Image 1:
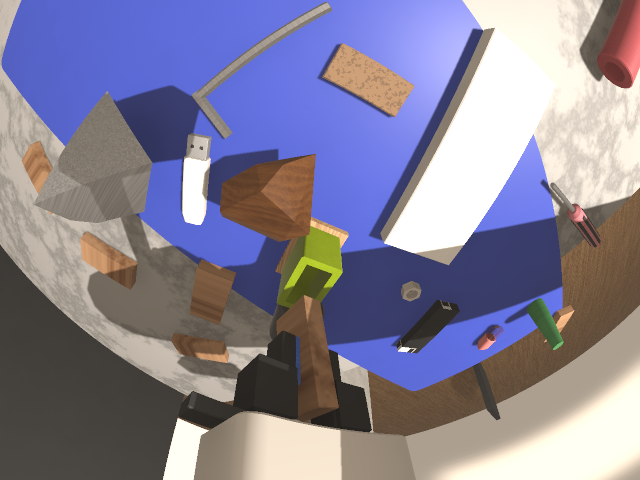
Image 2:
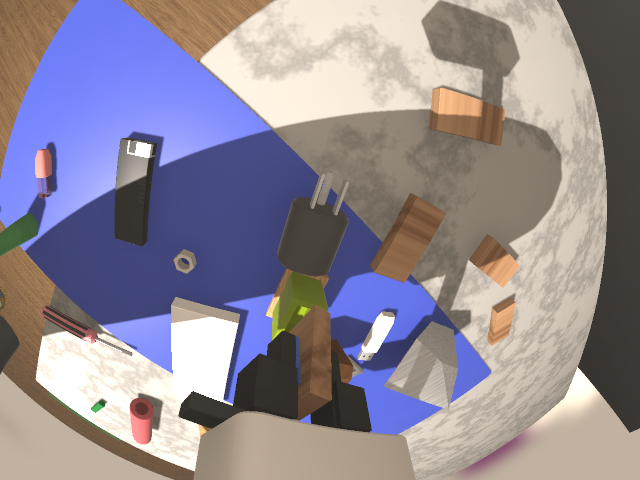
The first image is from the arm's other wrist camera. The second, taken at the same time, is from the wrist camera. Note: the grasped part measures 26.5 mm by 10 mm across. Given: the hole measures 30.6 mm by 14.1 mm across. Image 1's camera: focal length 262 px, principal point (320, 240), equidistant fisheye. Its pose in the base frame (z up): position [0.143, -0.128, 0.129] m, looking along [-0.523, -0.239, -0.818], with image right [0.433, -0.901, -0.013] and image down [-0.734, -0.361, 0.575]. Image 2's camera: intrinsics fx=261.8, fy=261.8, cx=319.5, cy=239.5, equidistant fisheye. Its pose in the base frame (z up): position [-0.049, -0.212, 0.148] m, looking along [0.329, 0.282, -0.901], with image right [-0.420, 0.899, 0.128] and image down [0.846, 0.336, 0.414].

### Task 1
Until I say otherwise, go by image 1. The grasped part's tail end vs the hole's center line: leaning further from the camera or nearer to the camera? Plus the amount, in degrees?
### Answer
Further, 3°
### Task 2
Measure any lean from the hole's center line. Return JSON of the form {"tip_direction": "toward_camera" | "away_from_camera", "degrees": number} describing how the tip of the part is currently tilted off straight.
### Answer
{"tip_direction": "toward_camera", "degrees": 3}
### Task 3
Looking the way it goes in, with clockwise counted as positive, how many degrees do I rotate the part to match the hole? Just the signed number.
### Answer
-12
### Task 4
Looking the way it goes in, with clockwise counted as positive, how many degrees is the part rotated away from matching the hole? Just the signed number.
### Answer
+12
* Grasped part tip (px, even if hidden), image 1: (297, 311)
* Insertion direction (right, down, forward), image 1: [0.01, -0.57, 0.82]
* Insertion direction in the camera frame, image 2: [-0.13, -0.41, 0.90]
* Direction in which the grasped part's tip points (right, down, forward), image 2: [0.02, -0.36, 0.93]
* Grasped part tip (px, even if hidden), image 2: (308, 323)
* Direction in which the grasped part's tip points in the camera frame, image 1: [-0.13, -0.62, 0.77]
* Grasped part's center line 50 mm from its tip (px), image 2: (301, 397)
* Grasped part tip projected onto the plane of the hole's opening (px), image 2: (307, 314)
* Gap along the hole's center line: 7.8 mm
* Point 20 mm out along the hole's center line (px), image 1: (305, 318)
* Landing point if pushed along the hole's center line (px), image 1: (298, 300)
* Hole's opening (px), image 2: (298, 326)
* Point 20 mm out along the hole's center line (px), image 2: (301, 351)
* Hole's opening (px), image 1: (307, 288)
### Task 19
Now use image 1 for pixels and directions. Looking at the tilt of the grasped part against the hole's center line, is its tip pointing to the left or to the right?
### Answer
Left
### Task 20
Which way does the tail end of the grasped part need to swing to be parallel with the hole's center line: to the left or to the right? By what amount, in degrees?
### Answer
Left, 9°
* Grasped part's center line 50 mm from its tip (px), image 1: (307, 402)
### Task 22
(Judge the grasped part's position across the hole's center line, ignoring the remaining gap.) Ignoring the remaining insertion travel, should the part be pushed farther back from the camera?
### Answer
No.
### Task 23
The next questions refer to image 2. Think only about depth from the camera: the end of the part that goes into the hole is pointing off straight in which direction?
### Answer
Away from the camera
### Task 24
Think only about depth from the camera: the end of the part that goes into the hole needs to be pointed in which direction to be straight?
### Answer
Toward the camera
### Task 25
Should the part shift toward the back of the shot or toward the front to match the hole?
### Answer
Toward the back
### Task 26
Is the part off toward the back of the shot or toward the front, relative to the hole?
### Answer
Toward the front
